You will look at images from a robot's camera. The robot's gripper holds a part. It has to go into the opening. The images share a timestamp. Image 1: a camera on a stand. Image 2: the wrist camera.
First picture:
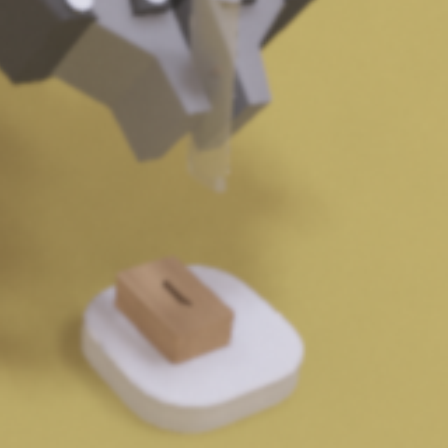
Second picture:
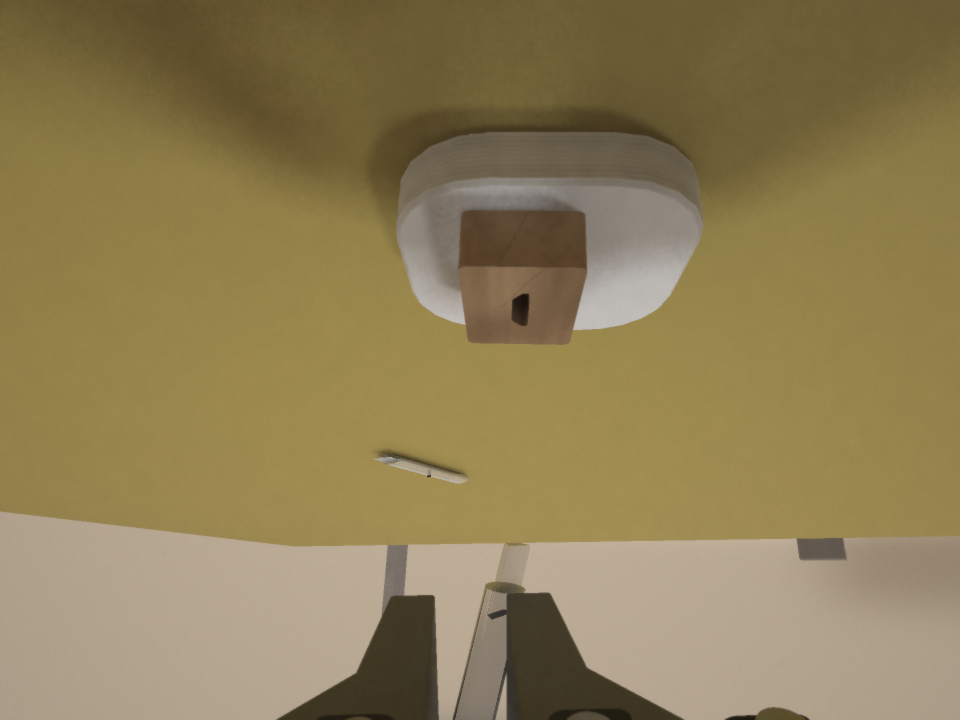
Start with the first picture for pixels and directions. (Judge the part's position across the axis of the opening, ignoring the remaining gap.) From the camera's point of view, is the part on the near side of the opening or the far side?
The near side.
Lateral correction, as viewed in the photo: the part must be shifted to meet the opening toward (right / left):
Left
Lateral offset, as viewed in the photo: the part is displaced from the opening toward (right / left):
Right
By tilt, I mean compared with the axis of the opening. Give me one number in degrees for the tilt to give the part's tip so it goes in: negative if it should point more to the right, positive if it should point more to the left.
+3°
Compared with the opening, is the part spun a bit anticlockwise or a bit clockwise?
anticlockwise
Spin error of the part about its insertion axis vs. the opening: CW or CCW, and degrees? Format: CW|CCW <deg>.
CCW 18
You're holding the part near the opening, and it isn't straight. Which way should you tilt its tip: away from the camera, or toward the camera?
toward
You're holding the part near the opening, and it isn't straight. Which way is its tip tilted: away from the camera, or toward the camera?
away
